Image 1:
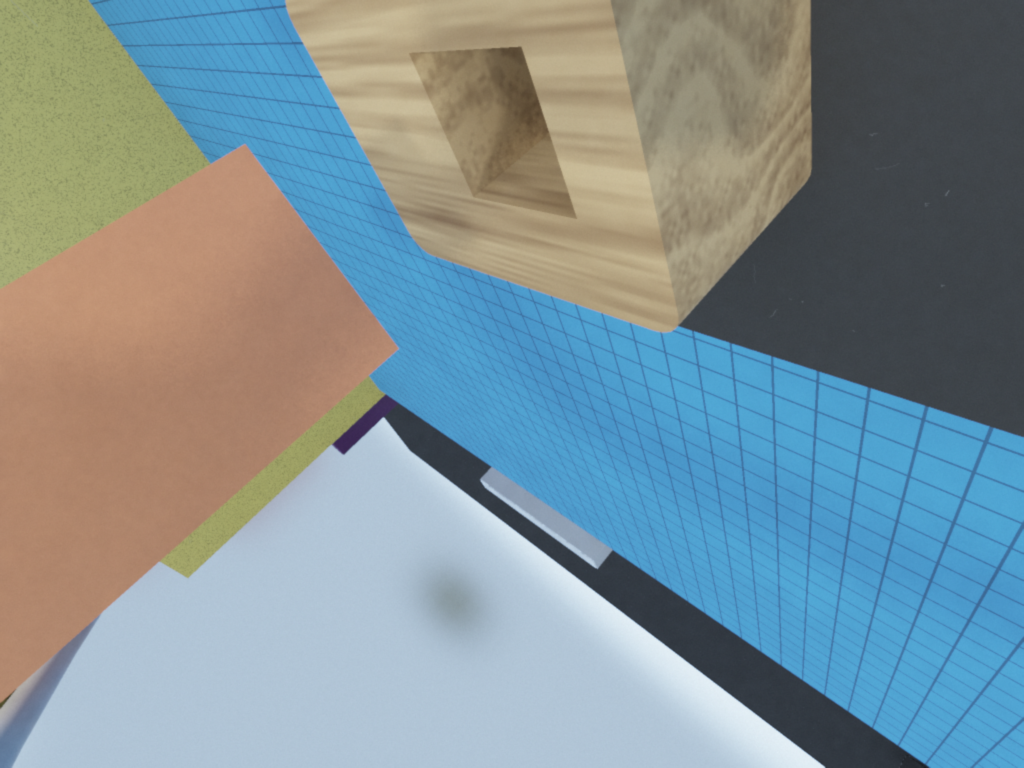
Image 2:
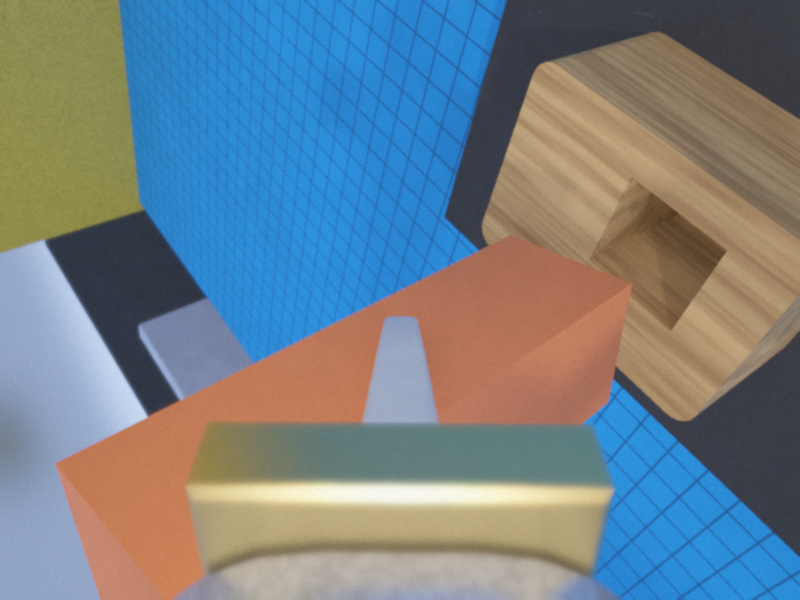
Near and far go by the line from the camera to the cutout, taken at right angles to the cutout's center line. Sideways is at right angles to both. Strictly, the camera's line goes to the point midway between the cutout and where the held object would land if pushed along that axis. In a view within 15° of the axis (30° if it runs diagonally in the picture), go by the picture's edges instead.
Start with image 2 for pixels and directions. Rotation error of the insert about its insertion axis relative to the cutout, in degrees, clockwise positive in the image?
-18

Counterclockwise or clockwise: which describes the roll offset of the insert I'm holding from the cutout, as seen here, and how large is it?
Counterclockwise, 18°.

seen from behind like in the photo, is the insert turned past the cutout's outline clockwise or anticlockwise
anticlockwise

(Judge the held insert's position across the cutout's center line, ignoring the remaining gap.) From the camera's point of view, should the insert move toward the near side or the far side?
Toward the far side.

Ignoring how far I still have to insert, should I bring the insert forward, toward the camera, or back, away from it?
I should bring it back.

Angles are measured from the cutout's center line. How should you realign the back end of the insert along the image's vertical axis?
Tilt it up

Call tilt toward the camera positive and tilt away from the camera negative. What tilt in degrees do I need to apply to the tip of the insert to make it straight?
+6°

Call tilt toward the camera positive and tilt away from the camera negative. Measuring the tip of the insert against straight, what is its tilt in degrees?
-6°
